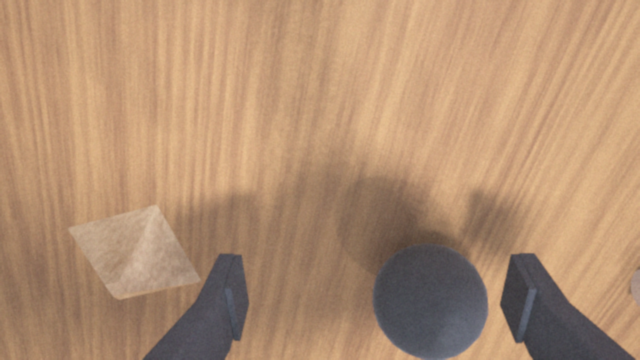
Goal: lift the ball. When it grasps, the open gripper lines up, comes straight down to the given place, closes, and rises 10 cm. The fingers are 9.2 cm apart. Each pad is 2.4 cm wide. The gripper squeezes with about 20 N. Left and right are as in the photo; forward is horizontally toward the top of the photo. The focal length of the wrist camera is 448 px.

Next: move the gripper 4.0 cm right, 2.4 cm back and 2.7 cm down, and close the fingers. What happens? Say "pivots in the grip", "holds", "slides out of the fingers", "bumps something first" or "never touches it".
holds

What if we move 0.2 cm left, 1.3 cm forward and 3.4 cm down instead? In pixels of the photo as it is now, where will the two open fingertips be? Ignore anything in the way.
(253, 199) and (478, 197)

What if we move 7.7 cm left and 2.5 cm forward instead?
(14, 216) and (282, 214)
